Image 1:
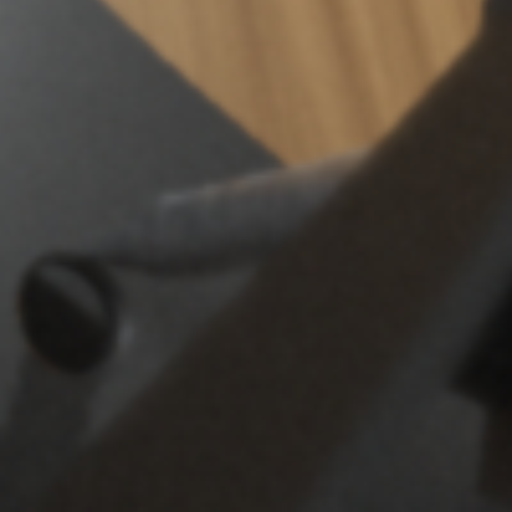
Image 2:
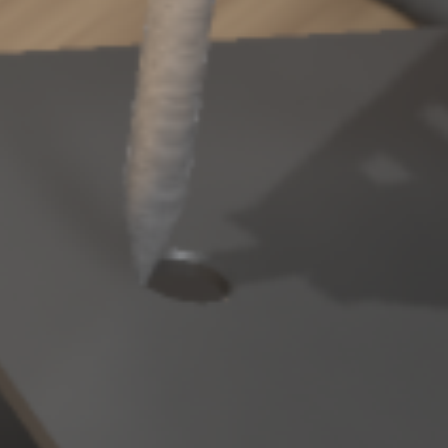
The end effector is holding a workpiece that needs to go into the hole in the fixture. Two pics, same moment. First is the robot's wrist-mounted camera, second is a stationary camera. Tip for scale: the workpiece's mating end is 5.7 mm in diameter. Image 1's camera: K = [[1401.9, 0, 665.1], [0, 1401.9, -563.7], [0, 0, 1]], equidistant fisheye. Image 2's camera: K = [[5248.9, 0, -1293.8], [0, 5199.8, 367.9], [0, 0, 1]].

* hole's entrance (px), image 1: [75, 316]
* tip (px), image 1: [92, 255]
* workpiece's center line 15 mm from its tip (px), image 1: [243, 225]
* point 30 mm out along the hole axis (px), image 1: [382, 234]
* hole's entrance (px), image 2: [186, 276]
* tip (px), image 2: [141, 282]
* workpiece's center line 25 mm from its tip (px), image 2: [176, 35]
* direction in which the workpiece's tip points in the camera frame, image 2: [0.00, 0.89, 0.46]
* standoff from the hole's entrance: 0.2 mm
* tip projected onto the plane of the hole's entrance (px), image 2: [141, 284]
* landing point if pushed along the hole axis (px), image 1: [91, 255]
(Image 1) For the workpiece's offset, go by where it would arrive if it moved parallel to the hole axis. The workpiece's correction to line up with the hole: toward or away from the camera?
Toward
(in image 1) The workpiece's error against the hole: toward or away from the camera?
Away
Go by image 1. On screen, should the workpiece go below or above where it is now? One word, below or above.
below
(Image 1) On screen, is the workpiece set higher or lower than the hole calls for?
higher
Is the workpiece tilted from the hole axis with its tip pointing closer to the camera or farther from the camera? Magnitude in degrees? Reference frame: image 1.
closer, 4°
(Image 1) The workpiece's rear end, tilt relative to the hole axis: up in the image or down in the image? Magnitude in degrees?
down, 4°
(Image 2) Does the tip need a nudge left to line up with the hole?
no
